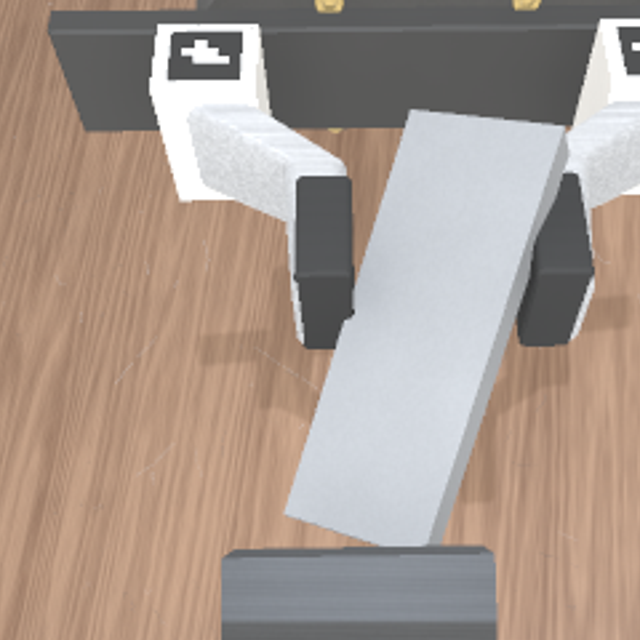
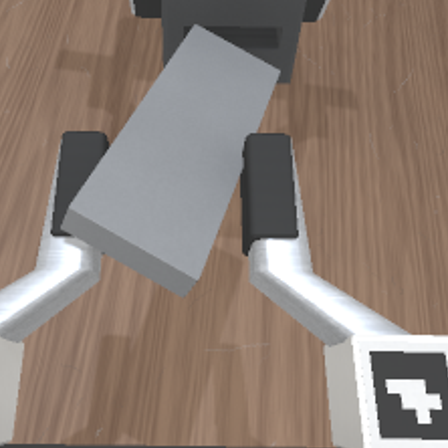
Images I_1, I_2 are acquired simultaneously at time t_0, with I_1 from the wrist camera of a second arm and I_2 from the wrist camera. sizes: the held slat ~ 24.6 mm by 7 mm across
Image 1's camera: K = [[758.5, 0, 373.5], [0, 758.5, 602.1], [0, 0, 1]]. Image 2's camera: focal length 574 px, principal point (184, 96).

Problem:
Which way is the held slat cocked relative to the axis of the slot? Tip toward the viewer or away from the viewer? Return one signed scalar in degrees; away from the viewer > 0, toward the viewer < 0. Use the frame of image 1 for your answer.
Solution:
10
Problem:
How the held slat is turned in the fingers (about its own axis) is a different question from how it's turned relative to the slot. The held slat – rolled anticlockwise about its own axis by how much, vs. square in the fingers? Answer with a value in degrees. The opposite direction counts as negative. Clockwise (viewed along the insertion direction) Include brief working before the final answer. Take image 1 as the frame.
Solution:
Across its tip, its midline runs from (292, 518) to (428, 562)
Square in the fingers, that would run from (284, 515) to (431, 563)
So it's rolled about 22° clockwise
Answer: -22
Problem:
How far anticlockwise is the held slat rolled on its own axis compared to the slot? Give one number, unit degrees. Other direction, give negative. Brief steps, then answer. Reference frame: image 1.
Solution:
Across its tip, its midline runs from (292, 518) to (428, 562)
Matched to the slot, that would run from (285, 515) to (431, 563)
So it's rolled about 20° clockwise
Answer: -20
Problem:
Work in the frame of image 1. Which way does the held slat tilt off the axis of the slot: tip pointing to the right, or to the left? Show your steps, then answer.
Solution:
Tip at (358, 539)
50 mm back along its center line: (457, 232)
If it were straight, that would be at (353, 242)
The difference has a component of 100.3 px to the right
At about 6.21 px/mm, that's 100.3 / 6.21 = 16.2 mm
Its back end leans asin(16.2 / 50) = 19° that way, so its tip points to the left
Answer: left
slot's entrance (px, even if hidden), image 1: (358, 566)
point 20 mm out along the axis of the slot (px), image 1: (356, 441)
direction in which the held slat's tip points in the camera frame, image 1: [-0.31, 0.95, 0.07]
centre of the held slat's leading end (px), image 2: (232, 56)
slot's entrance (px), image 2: (232, 38)
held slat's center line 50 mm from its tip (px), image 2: (161, 190)
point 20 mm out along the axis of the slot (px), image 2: (236, 94)
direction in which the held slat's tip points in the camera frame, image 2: [0.33, -0.56, 0.76]
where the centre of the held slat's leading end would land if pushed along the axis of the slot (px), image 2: (231, 44)
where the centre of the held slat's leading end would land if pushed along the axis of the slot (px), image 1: (358, 568)
